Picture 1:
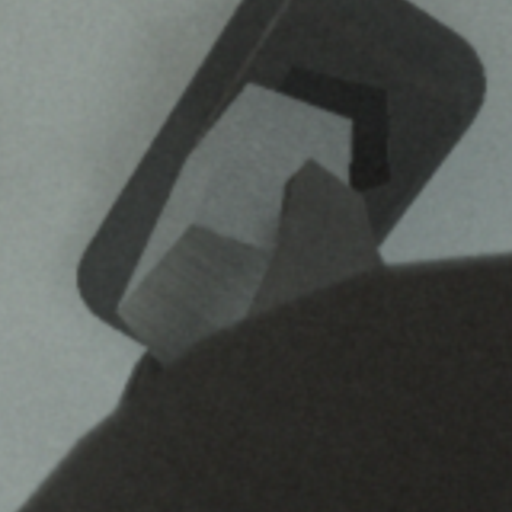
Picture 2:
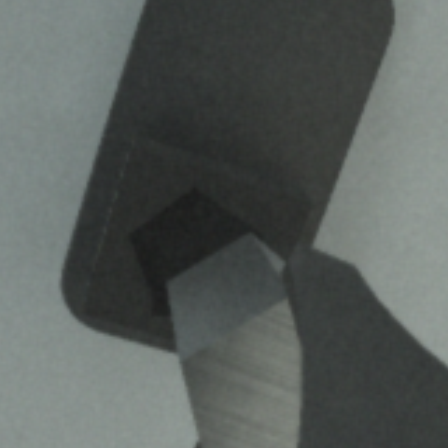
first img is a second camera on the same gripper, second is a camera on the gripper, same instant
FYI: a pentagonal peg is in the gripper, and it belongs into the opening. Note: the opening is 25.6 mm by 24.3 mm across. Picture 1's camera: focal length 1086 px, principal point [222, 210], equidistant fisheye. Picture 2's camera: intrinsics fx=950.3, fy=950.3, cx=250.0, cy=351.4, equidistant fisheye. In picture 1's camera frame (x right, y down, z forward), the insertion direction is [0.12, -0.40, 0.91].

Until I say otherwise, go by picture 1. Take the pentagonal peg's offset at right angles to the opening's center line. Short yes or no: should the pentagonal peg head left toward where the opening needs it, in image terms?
No
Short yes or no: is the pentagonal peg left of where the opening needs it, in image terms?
Yes
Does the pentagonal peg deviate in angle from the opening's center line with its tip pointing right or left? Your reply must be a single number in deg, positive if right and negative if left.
2.8
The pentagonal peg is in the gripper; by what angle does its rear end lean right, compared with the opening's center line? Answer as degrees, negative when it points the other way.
-2.8
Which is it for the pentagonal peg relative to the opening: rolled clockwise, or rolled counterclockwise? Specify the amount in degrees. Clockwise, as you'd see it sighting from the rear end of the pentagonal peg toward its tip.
Clockwise, 5.3°
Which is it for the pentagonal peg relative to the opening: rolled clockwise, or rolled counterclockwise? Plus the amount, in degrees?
Clockwise, 5.3°
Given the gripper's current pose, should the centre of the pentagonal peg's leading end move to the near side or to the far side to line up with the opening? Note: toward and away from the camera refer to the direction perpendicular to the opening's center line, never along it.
Far side
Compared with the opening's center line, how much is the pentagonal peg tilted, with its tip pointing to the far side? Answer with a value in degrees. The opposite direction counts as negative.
-5.2
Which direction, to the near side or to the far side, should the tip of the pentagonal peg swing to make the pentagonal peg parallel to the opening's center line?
Far side
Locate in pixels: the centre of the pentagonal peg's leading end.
[276, 164]
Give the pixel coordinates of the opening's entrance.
[323, 139]
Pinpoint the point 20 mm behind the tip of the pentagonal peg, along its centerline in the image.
[256, 232]
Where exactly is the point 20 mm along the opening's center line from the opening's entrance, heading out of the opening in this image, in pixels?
[319, 185]
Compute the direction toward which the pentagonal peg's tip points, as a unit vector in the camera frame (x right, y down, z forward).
[0.17, -0.47, 0.86]
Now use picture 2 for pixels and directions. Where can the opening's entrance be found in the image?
[194, 259]
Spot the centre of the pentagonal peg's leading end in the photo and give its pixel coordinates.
[241, 312]
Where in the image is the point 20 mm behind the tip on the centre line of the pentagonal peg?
[257, 349]
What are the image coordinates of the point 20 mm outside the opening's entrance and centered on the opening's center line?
[198, 296]
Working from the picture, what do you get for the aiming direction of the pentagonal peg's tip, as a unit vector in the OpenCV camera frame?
[-0.12, -0.30, 0.95]
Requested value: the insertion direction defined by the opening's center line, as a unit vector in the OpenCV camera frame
[-0.08, -0.39, 0.92]
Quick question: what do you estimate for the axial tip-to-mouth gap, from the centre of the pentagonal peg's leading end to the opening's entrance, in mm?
21.6 mm
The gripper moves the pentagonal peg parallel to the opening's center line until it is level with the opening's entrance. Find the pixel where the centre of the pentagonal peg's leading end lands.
[233, 270]
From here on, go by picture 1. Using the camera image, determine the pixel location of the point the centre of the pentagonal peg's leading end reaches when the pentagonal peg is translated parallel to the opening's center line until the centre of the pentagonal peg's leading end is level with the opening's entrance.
[285, 116]
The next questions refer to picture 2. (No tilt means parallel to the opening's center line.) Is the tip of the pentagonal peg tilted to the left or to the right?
The tip is tilted to the left.
